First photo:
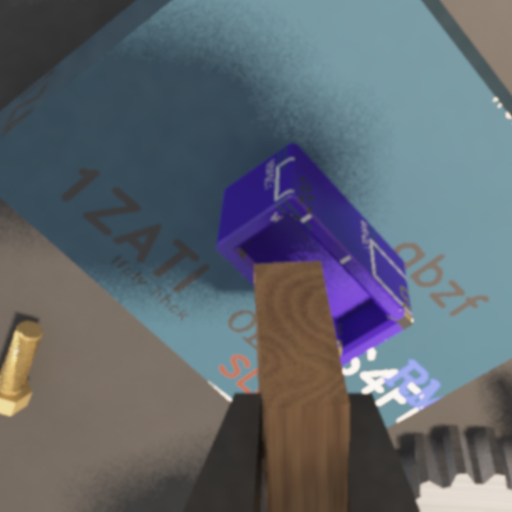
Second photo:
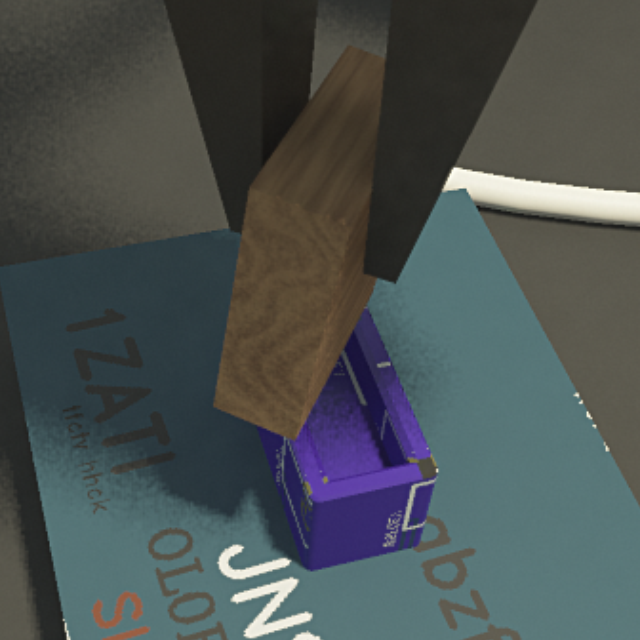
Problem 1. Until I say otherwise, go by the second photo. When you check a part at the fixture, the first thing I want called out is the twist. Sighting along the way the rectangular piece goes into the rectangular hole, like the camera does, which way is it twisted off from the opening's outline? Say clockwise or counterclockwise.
clockwise

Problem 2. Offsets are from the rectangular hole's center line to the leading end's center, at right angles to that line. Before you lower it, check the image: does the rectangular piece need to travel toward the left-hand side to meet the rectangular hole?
No

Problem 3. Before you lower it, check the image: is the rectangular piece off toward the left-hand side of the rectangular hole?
Yes

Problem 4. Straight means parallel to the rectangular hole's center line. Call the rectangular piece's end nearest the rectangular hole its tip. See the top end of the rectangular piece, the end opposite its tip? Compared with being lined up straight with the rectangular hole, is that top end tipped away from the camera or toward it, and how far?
Away from the camera, 2 degrees.

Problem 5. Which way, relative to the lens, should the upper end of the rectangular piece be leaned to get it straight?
Toward the lens

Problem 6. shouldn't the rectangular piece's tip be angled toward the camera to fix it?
no

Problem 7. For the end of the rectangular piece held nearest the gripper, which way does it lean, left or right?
right

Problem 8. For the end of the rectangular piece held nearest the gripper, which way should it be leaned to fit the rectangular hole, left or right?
left

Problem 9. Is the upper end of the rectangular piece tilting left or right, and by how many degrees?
Right, 6 degrees

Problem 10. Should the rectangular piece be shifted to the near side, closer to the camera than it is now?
No

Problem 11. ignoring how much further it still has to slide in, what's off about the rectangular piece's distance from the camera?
it's too close
